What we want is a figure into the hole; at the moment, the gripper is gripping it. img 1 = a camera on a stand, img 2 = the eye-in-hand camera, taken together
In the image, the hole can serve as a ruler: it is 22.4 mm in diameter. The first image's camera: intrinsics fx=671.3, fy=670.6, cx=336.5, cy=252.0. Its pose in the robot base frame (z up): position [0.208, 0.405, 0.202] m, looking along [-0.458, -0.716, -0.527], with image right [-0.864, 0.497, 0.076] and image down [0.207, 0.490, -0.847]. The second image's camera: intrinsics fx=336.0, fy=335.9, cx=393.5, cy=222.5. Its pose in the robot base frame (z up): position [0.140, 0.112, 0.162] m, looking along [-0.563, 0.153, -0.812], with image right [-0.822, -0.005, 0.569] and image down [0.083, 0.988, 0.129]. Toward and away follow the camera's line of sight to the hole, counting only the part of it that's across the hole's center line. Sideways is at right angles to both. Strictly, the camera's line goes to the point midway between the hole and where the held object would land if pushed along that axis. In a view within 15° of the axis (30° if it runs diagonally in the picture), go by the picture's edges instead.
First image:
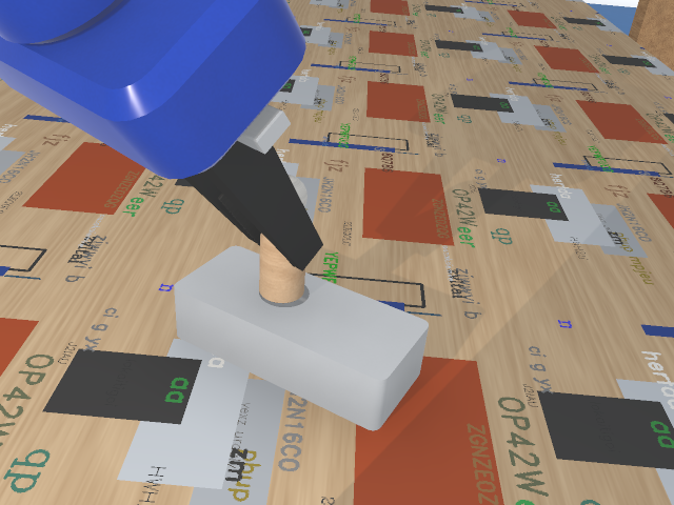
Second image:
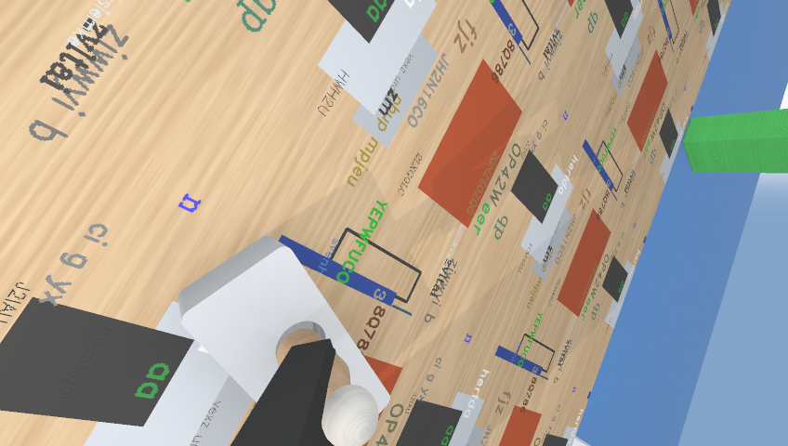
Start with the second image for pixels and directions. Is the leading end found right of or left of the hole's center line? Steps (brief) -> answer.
Leading end at (299, 350), hole at (301, 346)
Gap along the axis ≈ 1.9 mm
Pushed straight in, it lands at (298, 348)
Its miss has a component of 4.7 px left
Scale that way ≈ 2.53 px/mm
Offset = 4.7 / 2.53 = 1.9 mm
Answer: Left
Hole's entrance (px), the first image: (284, 292)
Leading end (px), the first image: (281, 290)
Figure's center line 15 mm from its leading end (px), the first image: (282, 262)
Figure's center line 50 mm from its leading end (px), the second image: (355, 422)
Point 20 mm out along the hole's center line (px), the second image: (319, 368)
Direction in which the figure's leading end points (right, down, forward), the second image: [-0.57, -0.13, 0.81]
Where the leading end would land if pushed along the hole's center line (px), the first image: (281, 294)
